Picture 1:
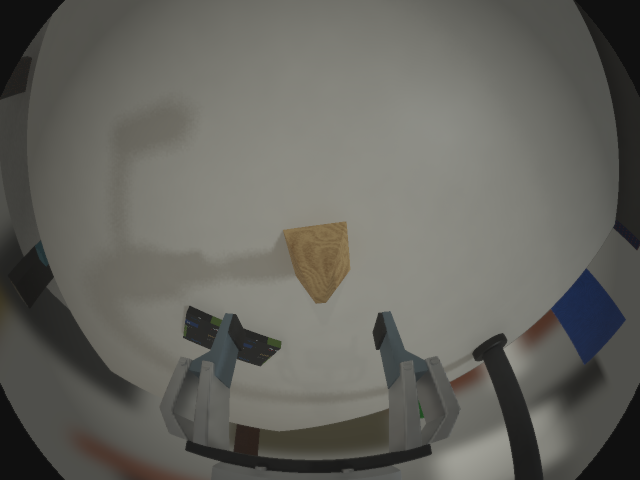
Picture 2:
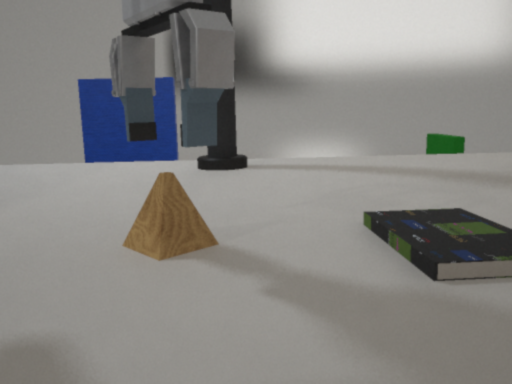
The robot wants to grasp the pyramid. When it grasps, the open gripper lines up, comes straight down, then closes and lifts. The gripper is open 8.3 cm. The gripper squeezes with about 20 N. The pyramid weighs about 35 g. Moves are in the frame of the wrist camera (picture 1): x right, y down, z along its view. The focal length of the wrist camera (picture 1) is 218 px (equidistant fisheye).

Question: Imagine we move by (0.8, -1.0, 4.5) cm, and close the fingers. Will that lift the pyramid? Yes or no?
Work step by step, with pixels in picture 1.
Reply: Open fingertips: (269, 292) and (372, 290)
Their height above the table: 3.4 cm
Way in: clear.
The fingers overlap it by 1.9 cm from their tips.
Width at the pads: 2.4 cm
Once gripped, the pads press on it about 25° from head-on.
Weight: about 35 g
Center of mass: (319, 262), 0.8 cm horizontally from the middle of where it's gripped
The pads can hold that.
Answer: Yes

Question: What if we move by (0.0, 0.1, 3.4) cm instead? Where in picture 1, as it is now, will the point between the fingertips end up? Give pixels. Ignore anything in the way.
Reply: (309, 310)

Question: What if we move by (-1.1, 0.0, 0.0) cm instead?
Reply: (289, 325)
